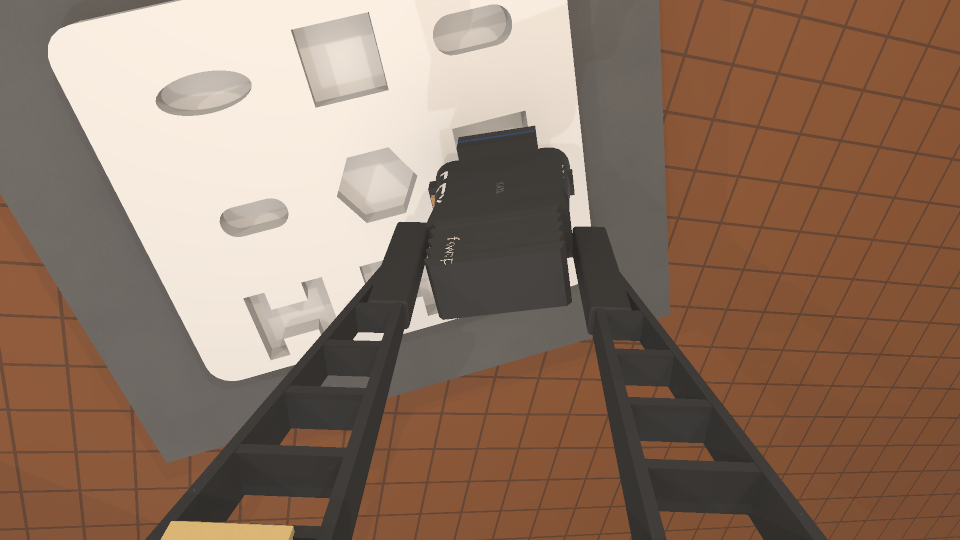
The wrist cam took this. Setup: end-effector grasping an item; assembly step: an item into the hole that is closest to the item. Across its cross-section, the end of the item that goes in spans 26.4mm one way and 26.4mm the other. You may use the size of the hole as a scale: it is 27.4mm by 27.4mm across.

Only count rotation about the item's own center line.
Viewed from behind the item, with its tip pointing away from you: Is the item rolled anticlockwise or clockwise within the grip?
Anticlockwise

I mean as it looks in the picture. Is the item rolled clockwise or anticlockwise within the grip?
Anticlockwise

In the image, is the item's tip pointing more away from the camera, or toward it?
Away

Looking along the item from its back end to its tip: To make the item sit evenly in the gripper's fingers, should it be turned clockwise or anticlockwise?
Clockwise

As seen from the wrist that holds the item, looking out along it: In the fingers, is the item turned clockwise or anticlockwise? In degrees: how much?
10° anticlockwise
